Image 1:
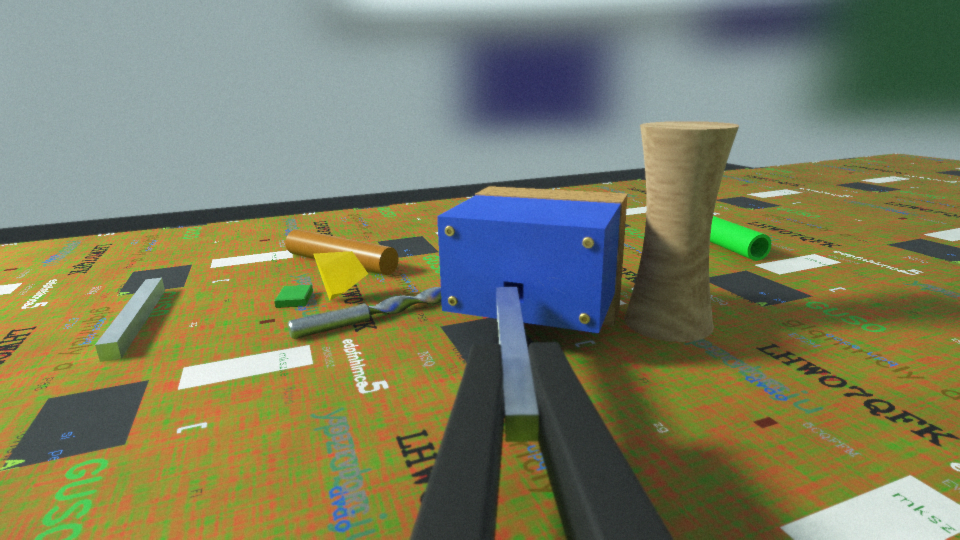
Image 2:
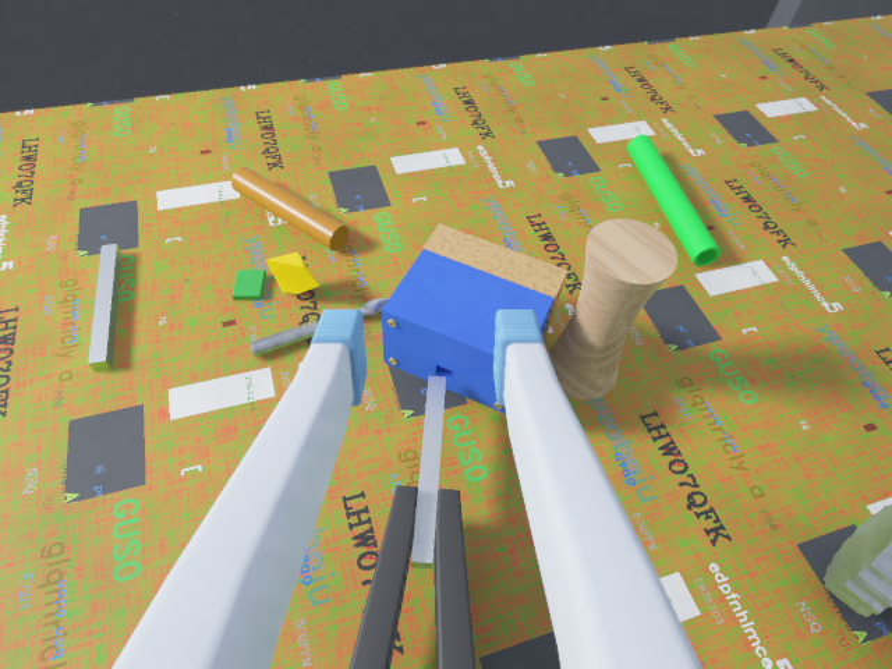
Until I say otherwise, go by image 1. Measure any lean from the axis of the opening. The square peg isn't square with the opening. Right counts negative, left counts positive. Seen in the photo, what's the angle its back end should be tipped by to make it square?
21°

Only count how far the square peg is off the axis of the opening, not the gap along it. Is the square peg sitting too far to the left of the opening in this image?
Yes
